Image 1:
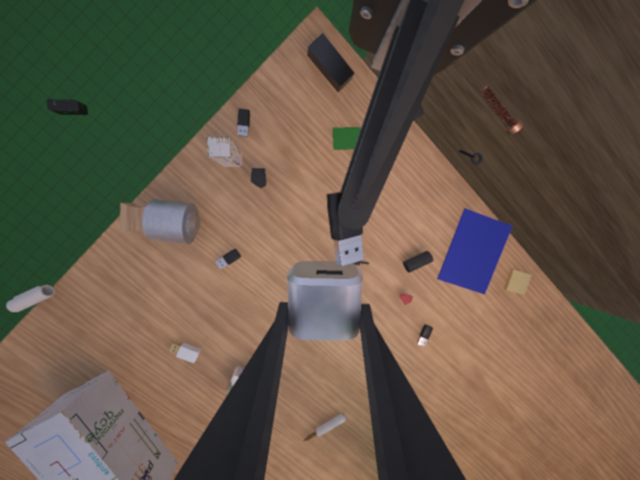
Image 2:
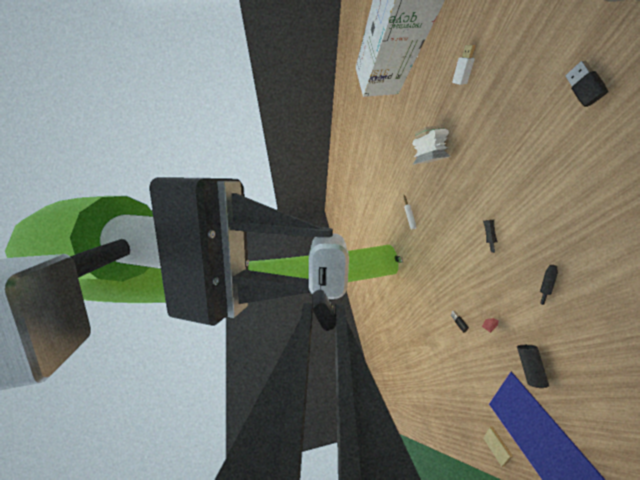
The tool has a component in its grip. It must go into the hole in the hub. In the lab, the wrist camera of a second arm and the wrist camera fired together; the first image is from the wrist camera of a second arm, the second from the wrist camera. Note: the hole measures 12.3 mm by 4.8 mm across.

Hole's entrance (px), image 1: (329, 272)
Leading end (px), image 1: (350, 262)
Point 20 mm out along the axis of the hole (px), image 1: (330, 231)
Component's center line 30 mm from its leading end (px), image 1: (342, 195)
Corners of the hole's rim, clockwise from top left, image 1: (316, 270), (342, 270), (343, 275), (315, 274)
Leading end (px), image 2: (321, 294)
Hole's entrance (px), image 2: (322, 276)
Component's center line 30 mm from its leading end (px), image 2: (324, 315)
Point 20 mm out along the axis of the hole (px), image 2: (321, 291)
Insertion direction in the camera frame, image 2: [0.03, -0.24, 0.97]
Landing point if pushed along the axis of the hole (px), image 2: (321, 290)
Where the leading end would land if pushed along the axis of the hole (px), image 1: (349, 273)

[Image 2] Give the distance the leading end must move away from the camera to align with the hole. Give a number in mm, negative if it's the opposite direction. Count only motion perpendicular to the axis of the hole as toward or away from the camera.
-9.3

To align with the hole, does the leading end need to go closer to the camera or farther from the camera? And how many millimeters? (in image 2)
Closer, 9.3 mm

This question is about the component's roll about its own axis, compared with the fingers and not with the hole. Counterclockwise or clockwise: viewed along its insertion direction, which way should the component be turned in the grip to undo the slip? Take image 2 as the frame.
It should be turned clockwise in the grip.

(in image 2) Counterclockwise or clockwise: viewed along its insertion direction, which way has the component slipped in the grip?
It has slipped counterclockwise in the grip.

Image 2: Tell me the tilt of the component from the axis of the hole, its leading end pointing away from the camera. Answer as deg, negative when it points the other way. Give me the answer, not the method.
8.5

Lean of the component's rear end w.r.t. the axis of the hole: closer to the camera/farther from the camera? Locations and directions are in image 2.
Closer

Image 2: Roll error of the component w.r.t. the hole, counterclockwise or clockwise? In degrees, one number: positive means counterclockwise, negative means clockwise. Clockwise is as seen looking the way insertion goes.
29.4

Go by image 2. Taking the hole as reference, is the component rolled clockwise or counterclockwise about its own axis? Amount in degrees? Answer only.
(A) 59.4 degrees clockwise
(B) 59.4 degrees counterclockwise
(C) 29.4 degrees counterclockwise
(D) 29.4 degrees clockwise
C

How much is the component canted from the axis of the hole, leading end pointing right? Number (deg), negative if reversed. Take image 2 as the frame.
-4.0
